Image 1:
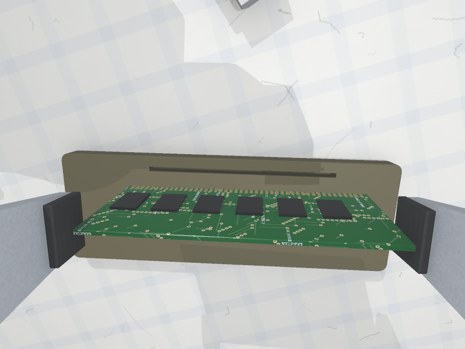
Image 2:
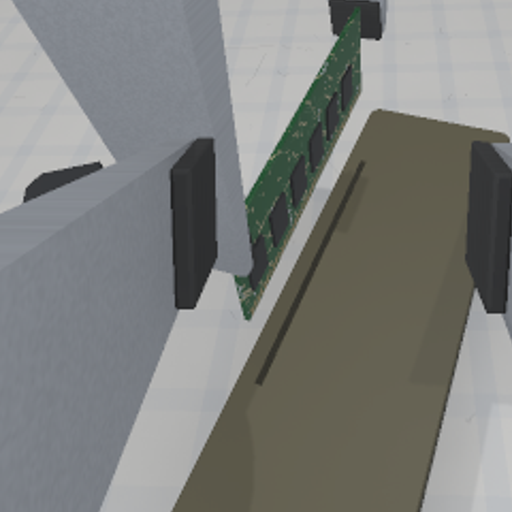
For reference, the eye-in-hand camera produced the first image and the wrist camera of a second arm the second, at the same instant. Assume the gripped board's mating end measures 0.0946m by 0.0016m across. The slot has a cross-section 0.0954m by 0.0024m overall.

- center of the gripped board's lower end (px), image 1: (244, 191)

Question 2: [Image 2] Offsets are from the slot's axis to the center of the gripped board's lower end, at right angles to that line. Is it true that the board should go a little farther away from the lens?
No

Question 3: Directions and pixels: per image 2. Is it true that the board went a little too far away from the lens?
Yes
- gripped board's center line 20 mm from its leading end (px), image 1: (241, 212)

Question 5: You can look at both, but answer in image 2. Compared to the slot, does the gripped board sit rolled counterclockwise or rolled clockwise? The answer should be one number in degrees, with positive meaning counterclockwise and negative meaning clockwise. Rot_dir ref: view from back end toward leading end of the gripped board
1

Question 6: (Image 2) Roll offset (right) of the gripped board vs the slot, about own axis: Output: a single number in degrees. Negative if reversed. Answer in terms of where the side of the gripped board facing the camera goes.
1
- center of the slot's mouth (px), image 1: (241, 172)
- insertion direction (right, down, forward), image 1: [0.04, -0.23, 0.97]

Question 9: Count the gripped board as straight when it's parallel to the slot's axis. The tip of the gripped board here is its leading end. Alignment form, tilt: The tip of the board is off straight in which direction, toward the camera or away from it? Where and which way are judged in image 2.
The tip is off straight by 3° away from the camera.

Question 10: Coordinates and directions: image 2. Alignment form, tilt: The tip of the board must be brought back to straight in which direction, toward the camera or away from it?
The tip must be brought back 3° toward the camera.
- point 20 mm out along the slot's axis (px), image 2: (313, 218)
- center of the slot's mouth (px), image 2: (318, 255)
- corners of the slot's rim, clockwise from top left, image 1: (152, 166), (333, 173), (332, 177), (152, 171)
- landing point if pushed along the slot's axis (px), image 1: (245, 172)

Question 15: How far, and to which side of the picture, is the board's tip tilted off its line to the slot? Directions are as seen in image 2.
2° to the left
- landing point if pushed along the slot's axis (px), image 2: (321, 251)
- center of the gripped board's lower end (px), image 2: (312, 188)
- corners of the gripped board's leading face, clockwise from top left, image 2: (355, 95), (359, 96), (254, 313), (248, 312)
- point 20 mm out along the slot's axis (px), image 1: (240, 182)
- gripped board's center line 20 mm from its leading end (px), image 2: (308, 145)

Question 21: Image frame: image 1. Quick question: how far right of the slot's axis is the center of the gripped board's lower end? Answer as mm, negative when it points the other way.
2
